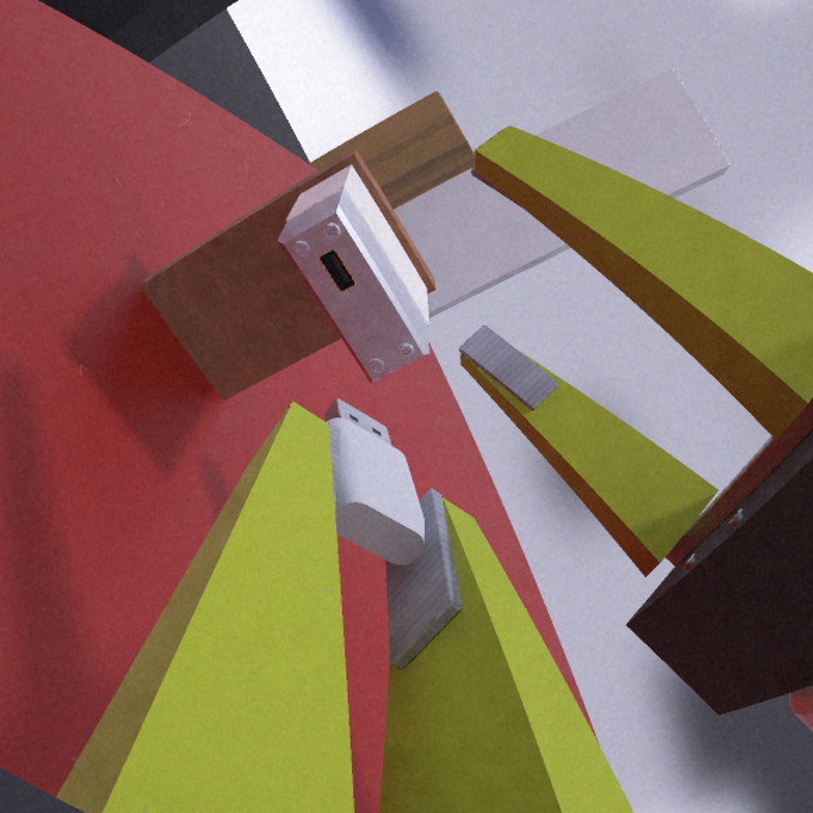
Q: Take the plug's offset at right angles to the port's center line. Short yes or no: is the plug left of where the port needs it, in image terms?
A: No
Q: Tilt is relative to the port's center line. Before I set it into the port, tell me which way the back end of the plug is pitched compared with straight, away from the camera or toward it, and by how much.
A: Toward the camera by 5°
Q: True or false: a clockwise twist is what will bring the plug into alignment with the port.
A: True
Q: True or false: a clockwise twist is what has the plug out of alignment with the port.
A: False
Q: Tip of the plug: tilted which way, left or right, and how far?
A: 8° to the left
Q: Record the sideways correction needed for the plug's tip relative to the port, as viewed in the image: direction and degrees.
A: Right, 8°
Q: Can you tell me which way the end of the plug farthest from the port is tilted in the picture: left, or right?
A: Right
